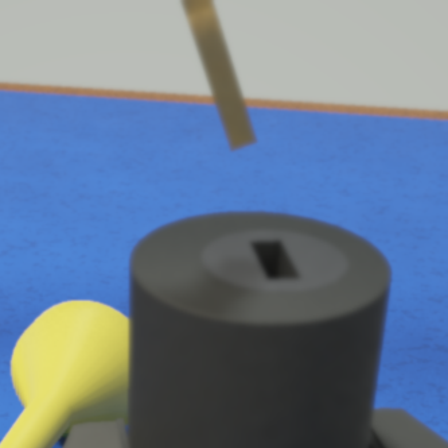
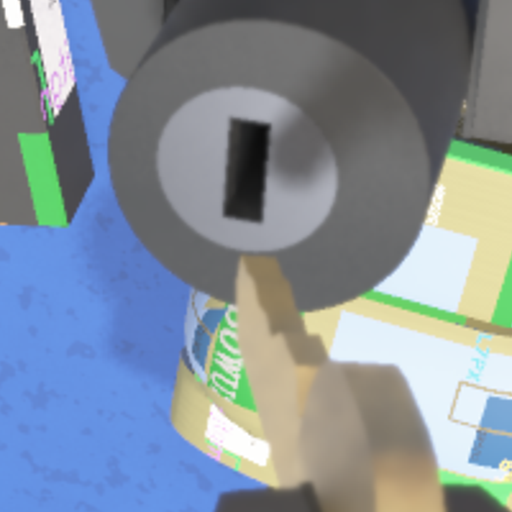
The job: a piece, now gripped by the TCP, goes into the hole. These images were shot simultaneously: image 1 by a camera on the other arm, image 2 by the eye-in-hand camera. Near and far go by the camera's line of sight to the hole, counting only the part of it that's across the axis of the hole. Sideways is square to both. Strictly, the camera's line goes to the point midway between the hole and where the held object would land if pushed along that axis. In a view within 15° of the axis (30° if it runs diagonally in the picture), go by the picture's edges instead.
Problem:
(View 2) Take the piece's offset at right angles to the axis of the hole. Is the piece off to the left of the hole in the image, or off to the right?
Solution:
It's off to the right.
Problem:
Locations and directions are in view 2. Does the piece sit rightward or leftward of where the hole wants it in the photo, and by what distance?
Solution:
Rightward, 4 mm
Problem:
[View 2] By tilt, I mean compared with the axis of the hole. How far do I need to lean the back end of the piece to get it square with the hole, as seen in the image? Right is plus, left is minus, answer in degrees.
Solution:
-18°
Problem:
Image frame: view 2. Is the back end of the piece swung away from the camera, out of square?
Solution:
No
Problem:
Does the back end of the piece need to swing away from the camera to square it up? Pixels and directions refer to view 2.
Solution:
Yes
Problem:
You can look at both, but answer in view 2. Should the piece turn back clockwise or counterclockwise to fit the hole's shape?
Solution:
counterclockwise
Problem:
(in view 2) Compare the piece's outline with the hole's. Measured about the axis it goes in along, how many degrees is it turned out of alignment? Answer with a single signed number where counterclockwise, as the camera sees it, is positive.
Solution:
-4 degrees
